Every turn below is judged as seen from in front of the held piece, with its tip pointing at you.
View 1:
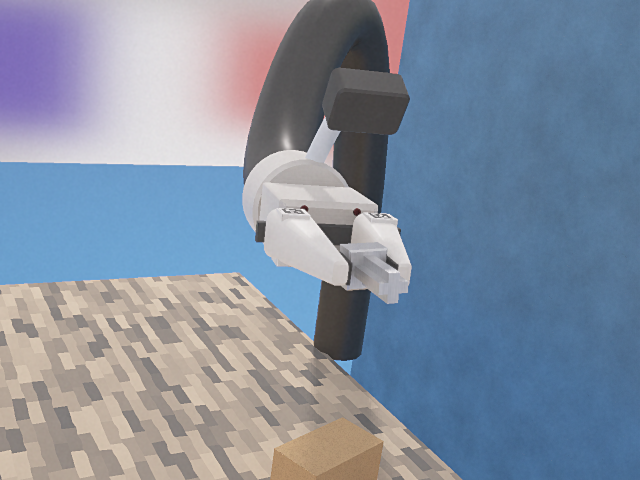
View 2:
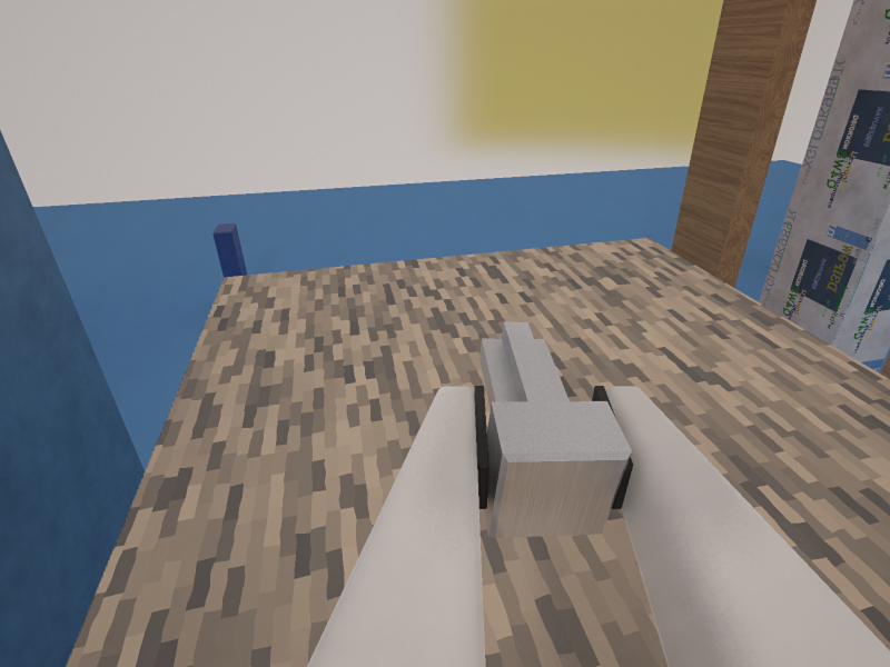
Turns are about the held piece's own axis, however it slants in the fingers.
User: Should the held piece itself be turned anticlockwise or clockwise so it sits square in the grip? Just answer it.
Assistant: clockwise
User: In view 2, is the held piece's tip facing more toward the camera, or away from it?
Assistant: away
